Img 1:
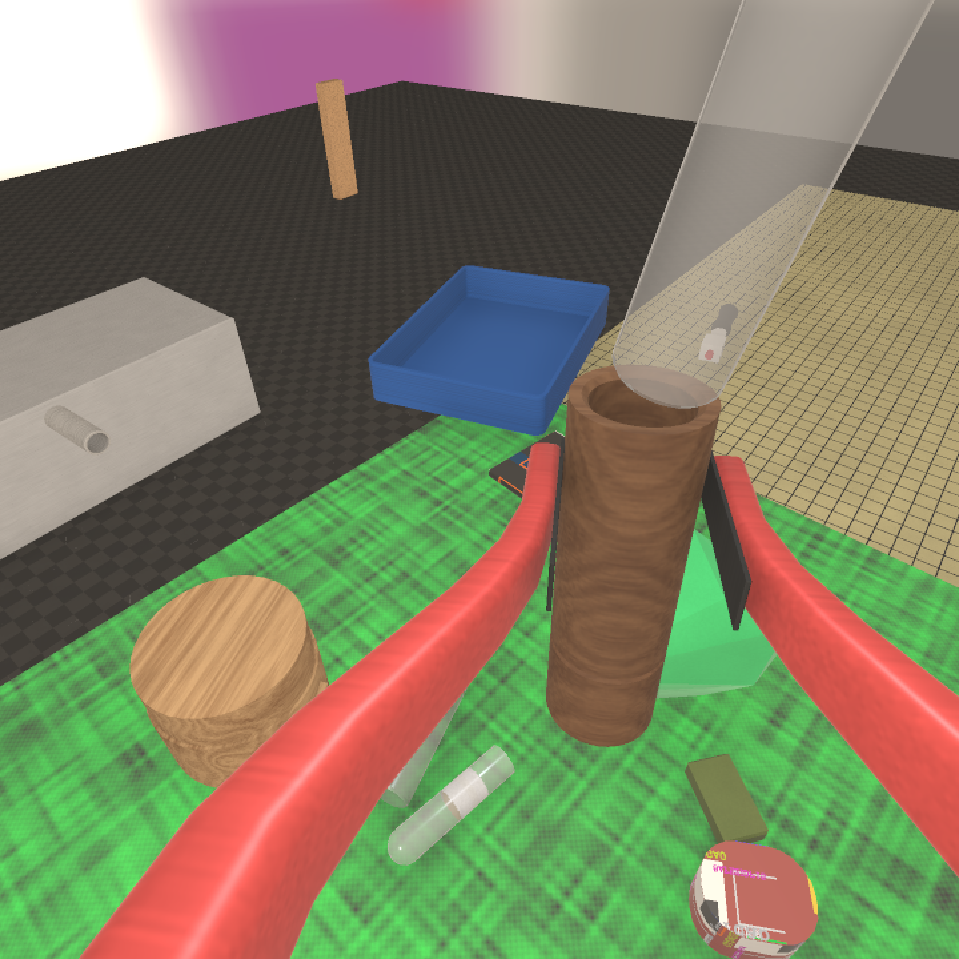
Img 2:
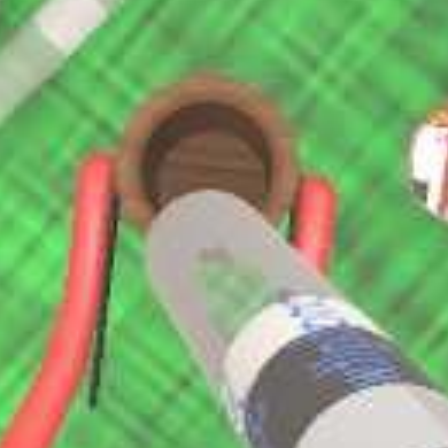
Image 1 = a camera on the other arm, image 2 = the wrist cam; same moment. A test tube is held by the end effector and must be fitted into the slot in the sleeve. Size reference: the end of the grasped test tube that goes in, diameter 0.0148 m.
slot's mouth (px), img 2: (206, 169)
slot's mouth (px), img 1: (643, 396)
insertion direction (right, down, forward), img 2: [0.10, -0.16, 0.98]
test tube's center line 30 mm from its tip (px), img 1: (773, 133)
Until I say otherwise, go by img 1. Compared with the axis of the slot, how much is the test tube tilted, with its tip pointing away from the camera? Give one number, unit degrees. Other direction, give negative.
9
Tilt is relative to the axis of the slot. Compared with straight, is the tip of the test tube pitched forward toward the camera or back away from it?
The tip is pitched back away from the camera.
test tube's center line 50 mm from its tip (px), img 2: (292, 362)
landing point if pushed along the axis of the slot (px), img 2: (206, 252)
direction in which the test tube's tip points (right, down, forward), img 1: [-0.15, 0.68, 0.72]
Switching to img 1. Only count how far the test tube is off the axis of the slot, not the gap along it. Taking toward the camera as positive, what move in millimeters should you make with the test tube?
-9.6 mm
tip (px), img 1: (664, 374)
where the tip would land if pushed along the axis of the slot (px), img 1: (655, 430)
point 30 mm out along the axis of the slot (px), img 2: (202, 154)
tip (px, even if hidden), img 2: (205, 252)
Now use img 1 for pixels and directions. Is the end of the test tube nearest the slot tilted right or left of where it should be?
left
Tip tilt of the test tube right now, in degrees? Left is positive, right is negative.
+12°
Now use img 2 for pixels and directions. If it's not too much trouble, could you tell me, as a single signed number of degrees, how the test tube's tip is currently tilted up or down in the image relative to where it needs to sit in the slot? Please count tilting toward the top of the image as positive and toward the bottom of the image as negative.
+11°
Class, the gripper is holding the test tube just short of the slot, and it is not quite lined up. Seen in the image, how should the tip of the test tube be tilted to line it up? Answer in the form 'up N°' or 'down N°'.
down 11°
